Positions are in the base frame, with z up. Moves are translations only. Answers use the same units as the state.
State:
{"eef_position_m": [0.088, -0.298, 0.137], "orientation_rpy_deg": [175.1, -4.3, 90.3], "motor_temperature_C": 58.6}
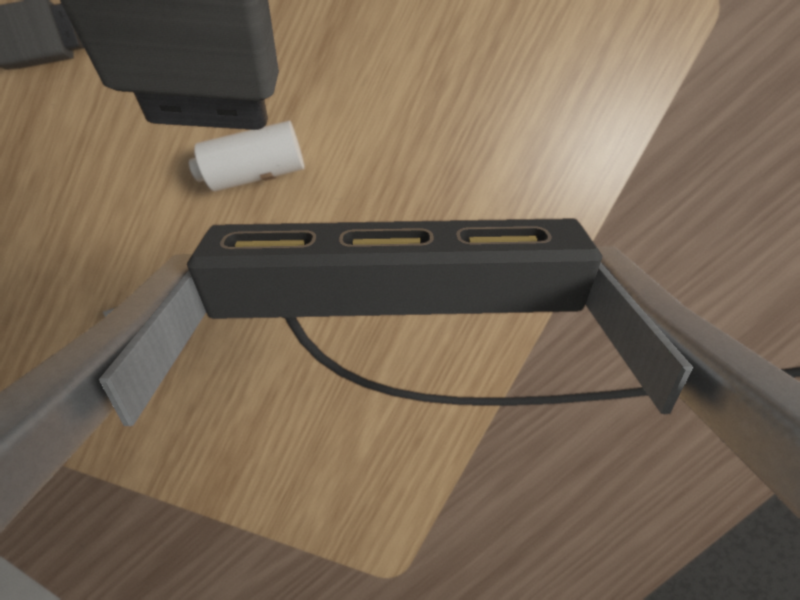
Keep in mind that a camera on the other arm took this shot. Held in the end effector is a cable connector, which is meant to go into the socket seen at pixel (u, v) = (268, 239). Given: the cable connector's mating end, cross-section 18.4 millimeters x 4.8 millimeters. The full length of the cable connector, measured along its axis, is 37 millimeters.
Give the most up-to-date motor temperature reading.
58.6 C

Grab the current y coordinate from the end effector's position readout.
-0.298 m
